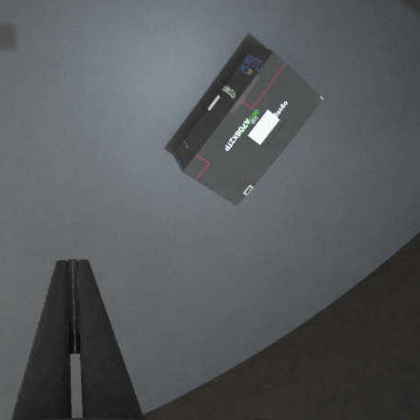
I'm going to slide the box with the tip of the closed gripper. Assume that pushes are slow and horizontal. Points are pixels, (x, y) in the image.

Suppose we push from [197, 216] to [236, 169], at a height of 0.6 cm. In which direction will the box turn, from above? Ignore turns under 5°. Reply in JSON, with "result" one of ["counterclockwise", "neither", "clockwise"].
{"result": "counterclockwise"}

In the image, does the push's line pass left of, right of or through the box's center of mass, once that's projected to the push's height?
Right of it

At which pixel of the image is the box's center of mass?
[248, 126]

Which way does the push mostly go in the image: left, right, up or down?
up
